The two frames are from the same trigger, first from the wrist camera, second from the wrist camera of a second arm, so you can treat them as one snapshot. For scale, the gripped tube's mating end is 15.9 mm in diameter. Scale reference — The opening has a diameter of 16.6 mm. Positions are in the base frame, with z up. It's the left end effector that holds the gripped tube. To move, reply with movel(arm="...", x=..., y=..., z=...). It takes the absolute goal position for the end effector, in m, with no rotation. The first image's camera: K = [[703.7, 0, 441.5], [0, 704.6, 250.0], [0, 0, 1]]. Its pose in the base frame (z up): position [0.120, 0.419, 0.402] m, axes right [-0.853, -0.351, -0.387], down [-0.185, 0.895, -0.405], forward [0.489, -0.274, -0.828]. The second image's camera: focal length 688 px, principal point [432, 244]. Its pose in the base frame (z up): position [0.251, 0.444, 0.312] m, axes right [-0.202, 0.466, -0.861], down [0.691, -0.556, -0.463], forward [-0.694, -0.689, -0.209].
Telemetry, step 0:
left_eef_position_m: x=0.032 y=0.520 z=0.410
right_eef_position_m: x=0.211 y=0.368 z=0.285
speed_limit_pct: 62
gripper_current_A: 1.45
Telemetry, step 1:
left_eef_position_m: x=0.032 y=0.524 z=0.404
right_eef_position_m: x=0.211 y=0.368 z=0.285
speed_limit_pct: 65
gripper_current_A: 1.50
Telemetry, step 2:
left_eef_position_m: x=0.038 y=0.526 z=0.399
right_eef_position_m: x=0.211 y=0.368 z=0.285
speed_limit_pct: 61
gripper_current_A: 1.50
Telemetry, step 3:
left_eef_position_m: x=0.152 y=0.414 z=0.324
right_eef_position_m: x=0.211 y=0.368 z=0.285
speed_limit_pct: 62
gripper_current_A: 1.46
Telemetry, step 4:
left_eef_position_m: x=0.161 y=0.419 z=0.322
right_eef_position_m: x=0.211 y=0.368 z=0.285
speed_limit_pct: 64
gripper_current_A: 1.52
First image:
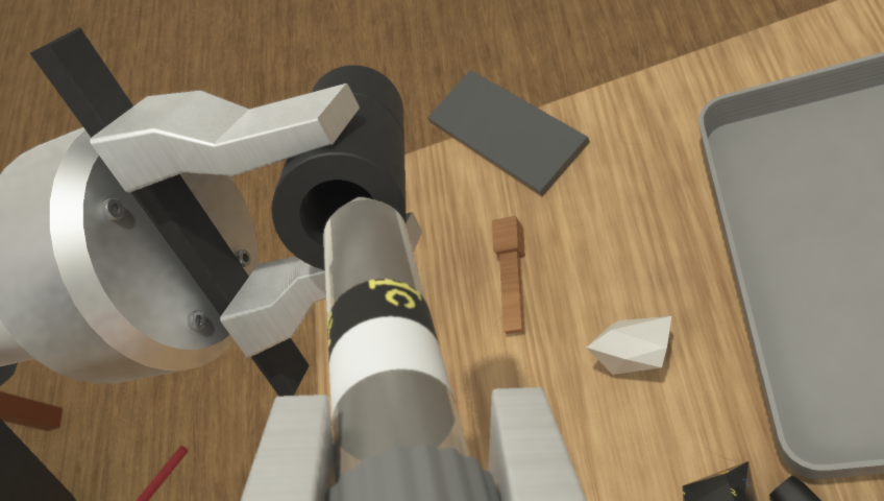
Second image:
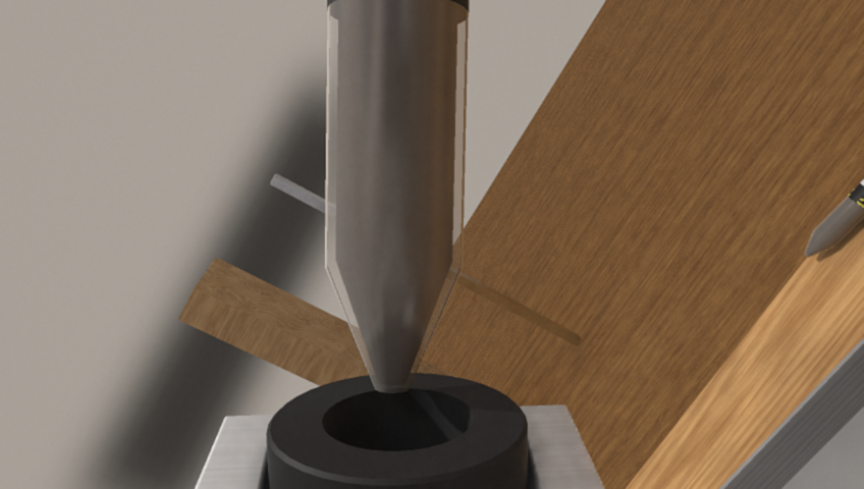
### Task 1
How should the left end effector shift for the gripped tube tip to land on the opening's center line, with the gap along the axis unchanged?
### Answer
movel(arm="left", x=0.165, y=0.423, z=0.322)
